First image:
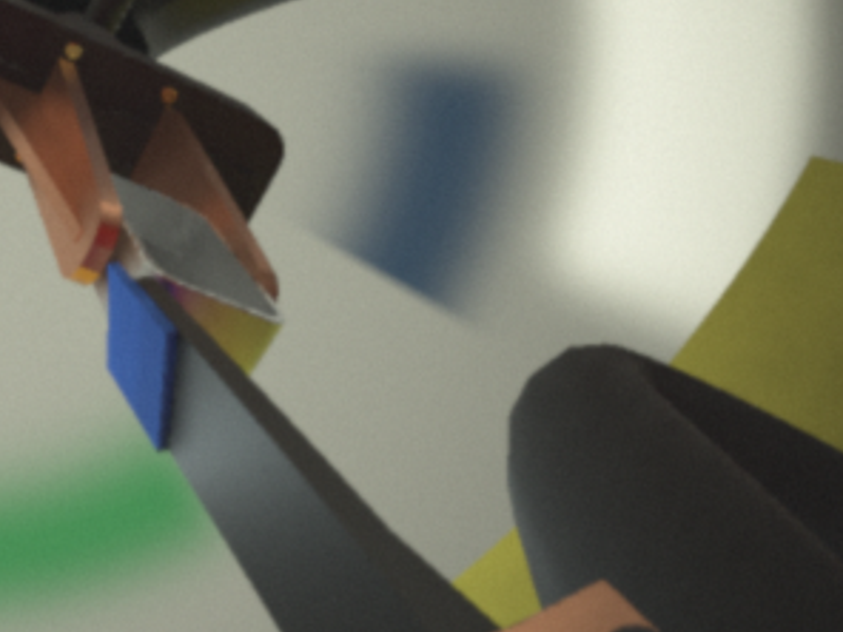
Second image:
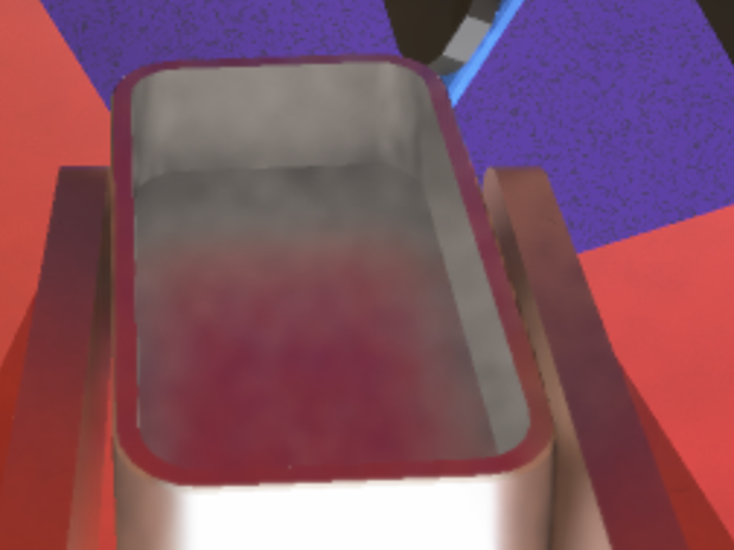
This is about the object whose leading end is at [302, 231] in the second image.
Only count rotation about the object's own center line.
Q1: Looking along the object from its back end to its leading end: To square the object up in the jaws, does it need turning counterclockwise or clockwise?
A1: counterclockwise
